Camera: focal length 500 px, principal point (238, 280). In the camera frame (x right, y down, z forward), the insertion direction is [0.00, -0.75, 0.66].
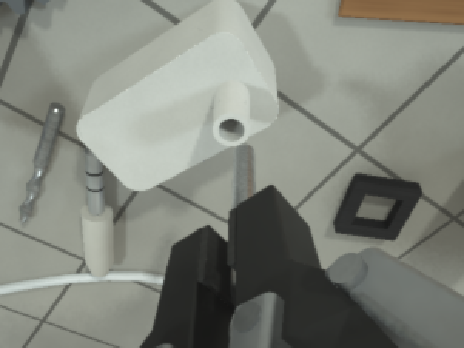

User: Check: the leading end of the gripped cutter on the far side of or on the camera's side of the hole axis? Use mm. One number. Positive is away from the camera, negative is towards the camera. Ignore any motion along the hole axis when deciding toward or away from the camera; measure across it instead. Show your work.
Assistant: Leading end at (243, 152), hole at (231, 130)
Gap along the axis ≈ 13.1 mm
Pushed straight in, it lands at (243, 122)
Its miss has a component of 7.6 px towards the camera
Scale that way ≈ 3.39 px/mm
Offset = 7.6 / 3.39 = 2.2 mm
Answer: -2.2

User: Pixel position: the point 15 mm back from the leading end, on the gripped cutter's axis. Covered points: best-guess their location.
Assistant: (243, 188)

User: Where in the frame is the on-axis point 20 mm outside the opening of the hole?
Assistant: (230, 177)

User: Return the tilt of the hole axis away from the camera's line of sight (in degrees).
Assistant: 32°

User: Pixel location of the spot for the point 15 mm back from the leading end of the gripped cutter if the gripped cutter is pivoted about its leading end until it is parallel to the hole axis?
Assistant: (244, 191)

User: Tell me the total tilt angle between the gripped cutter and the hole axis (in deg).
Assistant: 3°
